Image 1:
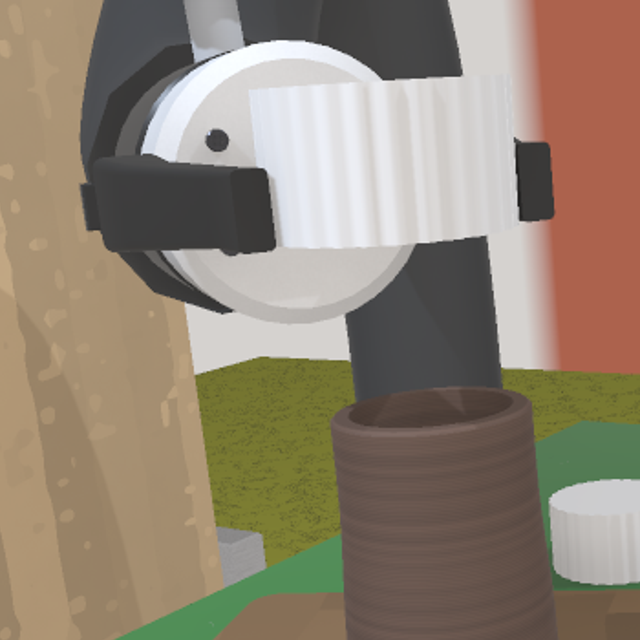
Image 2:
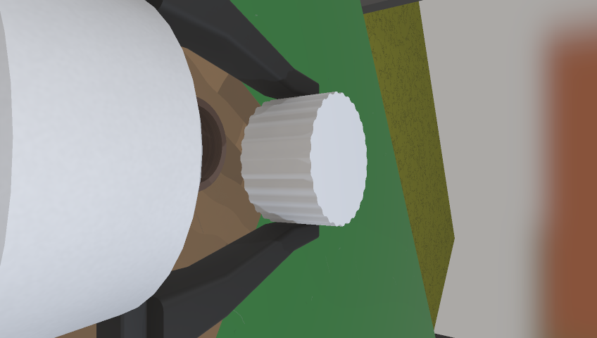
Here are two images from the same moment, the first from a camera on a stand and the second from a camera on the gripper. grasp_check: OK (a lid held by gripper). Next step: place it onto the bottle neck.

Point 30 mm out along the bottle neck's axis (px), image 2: [252, 141]
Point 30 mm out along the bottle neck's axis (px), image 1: [415, 250]

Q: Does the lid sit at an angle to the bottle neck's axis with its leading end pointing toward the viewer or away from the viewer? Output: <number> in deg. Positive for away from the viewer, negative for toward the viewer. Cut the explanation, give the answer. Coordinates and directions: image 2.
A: -1

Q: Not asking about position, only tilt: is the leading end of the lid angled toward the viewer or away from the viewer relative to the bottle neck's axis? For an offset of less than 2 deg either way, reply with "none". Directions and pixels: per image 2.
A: none
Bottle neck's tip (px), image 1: [430, 407]
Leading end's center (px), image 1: [392, 231]

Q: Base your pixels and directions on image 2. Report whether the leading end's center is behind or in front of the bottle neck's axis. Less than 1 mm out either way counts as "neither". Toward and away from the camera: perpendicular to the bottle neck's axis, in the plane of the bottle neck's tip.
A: Behind

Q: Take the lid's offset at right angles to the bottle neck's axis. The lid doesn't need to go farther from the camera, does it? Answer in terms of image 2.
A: No, it doesn't.
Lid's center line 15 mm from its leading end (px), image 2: [315, 159]
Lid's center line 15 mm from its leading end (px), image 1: [385, 145]
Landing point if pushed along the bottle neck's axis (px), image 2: [211, 161]
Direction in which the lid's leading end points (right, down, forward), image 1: [0.06, 0.96, 0.26]
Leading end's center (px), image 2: [279, 161]
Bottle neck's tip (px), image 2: [193, 144]
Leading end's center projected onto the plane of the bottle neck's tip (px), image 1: [411, 422]

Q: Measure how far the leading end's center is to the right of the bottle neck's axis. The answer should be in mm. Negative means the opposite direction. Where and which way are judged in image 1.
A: -3.8
